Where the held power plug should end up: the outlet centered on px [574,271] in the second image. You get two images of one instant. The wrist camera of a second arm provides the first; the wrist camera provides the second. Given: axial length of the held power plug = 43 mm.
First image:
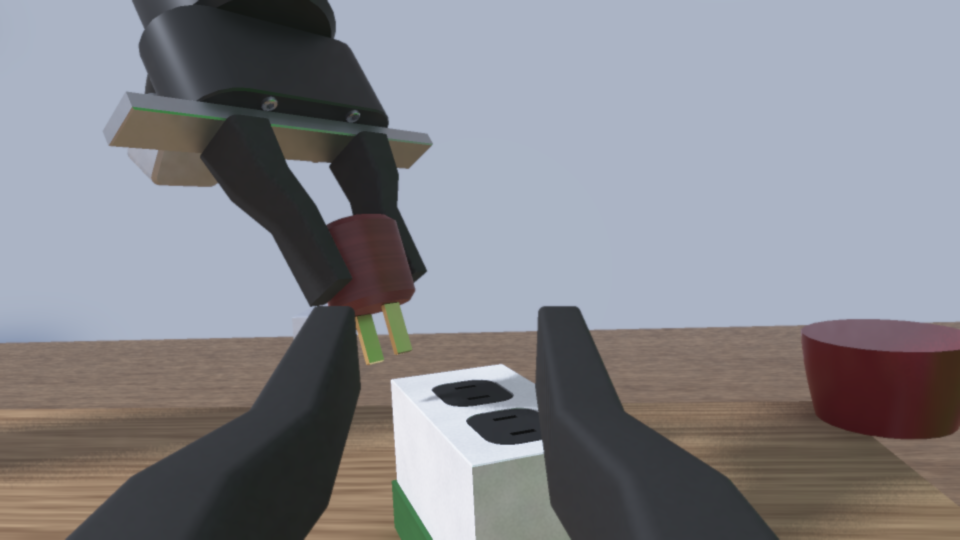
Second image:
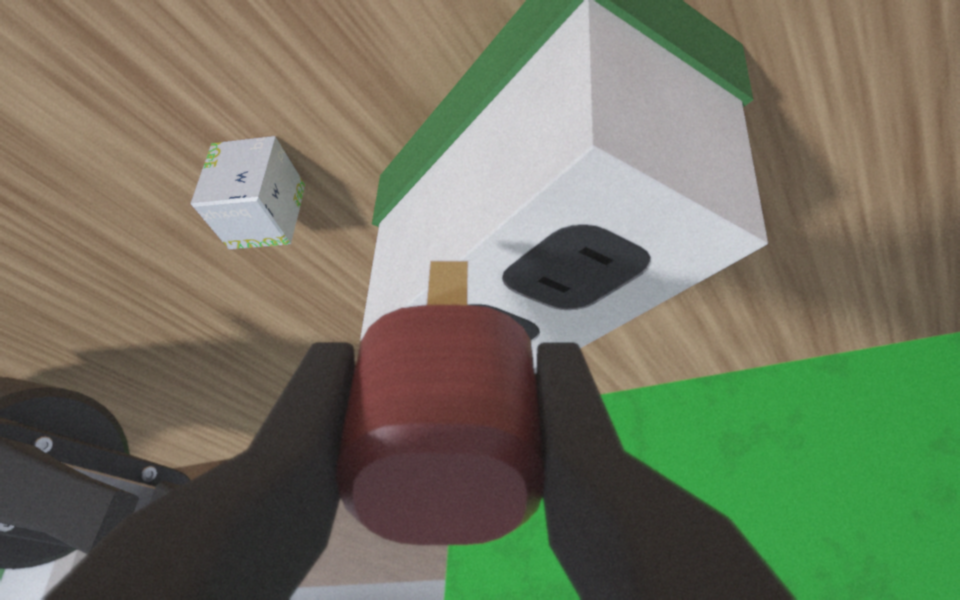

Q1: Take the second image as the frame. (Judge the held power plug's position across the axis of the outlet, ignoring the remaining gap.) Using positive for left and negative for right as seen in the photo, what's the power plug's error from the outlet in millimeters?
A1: +23 mm
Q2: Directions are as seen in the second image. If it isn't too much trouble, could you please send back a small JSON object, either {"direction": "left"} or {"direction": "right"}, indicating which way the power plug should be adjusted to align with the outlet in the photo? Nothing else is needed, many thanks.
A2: {"direction": "right"}
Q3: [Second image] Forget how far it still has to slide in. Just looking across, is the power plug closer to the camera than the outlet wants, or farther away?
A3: closer
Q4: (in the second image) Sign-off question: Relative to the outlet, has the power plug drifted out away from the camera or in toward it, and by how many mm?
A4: In toward the camera, 13 mm
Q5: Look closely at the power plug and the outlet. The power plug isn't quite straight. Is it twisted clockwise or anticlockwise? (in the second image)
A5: anticlockwise
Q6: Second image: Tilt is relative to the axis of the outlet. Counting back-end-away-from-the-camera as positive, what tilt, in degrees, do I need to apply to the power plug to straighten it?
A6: 20 degrees
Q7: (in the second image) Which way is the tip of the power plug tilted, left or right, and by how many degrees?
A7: Left, 4 degrees
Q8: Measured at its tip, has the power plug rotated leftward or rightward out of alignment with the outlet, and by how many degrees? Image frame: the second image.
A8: Leftward, 4°
